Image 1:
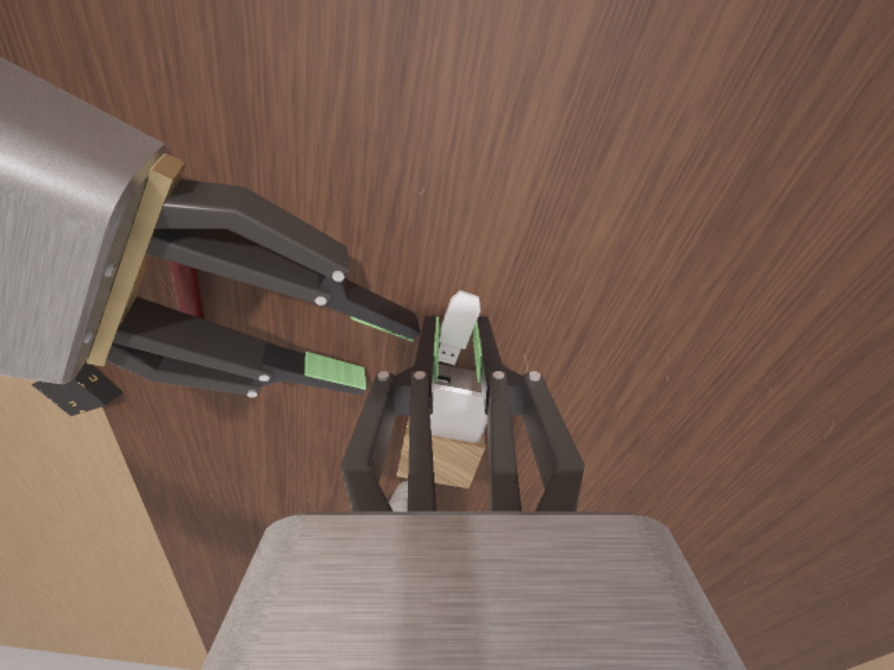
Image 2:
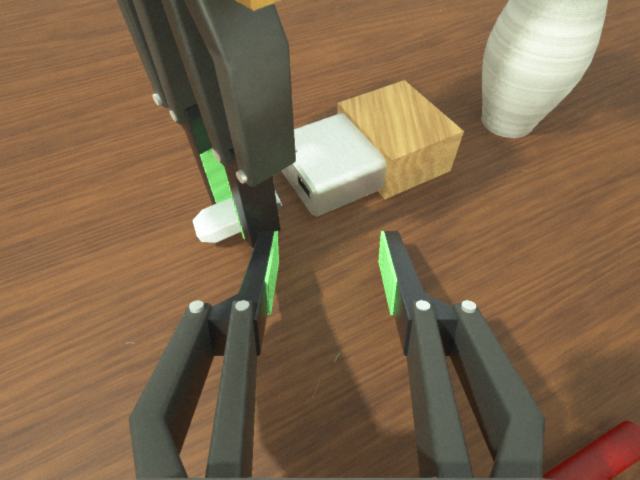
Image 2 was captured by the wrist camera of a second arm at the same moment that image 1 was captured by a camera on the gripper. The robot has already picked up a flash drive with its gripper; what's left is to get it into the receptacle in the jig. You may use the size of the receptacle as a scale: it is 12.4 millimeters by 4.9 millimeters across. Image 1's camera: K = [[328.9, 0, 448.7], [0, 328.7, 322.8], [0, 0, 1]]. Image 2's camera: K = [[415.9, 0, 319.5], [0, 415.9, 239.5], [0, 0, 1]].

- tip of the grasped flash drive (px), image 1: (444, 360)
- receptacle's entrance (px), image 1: (440, 378)
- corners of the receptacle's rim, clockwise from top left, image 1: (430, 373), (450, 377), (450, 383), (429, 379)
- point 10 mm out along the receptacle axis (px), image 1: (443, 365)
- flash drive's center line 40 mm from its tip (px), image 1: (468, 297)
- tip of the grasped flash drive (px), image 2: (277, 196)
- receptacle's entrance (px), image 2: (303, 186)
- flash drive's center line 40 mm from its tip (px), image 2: (200, 229)
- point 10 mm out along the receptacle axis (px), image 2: (285, 193)
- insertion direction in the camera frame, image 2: [0.88, -0.39, 0.28]
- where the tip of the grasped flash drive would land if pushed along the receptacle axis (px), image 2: (304, 185)
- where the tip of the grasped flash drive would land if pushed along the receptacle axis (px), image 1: (440, 379)
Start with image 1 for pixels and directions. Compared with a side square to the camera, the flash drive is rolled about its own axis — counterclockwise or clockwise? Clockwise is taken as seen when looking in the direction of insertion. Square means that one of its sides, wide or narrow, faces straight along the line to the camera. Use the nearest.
counterclockwise
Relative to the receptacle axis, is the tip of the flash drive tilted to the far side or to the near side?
near side
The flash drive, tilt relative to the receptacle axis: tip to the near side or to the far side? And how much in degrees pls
near side, 11°
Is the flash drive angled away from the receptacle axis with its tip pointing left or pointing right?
left
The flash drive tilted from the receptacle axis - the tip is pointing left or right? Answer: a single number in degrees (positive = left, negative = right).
6
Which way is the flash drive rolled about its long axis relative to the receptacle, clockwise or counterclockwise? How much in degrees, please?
counterclockwise, 2°
